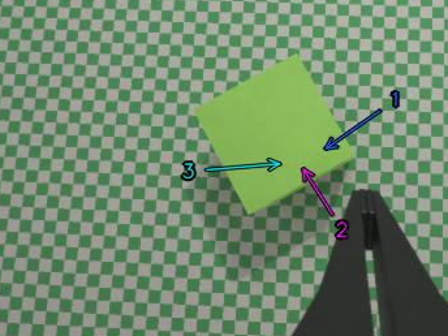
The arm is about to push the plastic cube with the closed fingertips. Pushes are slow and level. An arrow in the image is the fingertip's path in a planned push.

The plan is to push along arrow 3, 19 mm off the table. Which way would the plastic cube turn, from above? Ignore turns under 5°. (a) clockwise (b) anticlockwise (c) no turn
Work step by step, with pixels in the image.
The push goes from (206, 169) to (279, 163).
In the image, it goes mostly right.
The center of mass is at (281, 138).
The push's line passes below the center of mass.
Pushing right, below the center of mass, turns it counterclockwise.
Answer: b
